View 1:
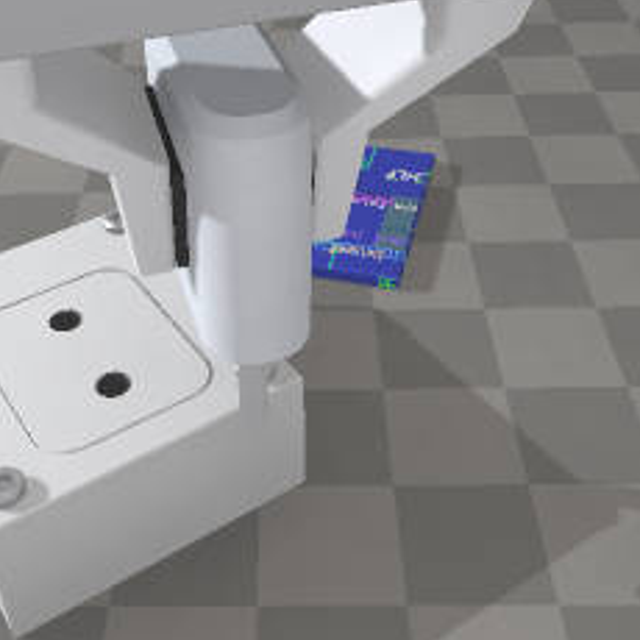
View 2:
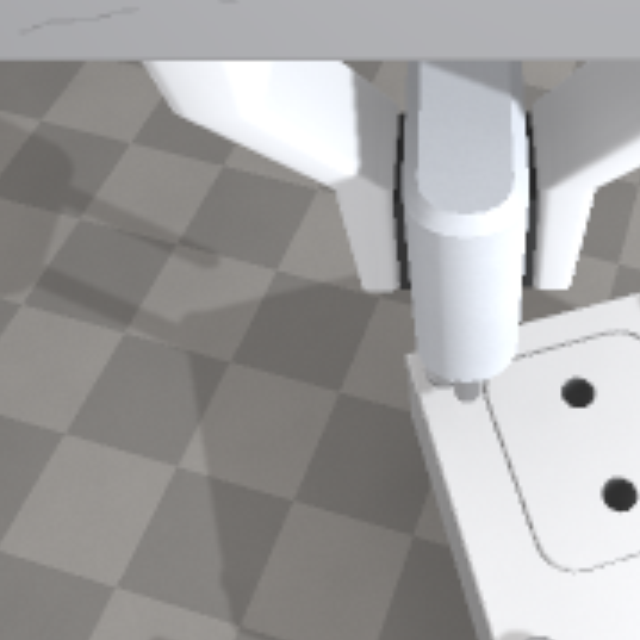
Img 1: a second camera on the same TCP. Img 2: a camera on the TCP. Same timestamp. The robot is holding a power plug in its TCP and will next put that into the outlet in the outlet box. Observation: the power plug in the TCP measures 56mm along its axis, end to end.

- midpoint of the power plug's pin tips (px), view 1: (237, 375)
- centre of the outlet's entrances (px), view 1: (88, 351)
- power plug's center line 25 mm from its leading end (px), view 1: (231, 250)
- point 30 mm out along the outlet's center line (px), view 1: (60, 204)
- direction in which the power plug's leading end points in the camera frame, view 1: [0.02, 0.79, 0.62]
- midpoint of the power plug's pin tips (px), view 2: (467, 343)
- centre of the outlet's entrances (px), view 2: (598, 442)
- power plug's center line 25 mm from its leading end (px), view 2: (466, 257)
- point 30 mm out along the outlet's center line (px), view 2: (623, 353)
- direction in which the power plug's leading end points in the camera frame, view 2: [-0.02, 0.57, 0.82]
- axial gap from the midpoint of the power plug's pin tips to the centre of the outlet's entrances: 3.6 mm
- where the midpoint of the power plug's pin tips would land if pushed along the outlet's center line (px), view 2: (467, 353)
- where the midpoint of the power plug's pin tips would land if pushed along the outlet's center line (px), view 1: (239, 391)
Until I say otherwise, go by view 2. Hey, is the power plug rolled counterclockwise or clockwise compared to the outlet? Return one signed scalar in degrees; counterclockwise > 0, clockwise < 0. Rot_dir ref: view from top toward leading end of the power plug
-16
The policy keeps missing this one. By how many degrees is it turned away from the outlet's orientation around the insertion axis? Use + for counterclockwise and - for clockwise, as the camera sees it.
-16°
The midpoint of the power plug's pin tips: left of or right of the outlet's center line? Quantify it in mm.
24.0 mm left
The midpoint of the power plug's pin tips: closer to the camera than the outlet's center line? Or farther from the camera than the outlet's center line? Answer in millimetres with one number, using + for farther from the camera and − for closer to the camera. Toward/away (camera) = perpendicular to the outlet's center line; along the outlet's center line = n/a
13.4
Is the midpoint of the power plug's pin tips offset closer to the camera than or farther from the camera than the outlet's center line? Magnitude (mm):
13.4 mm farther
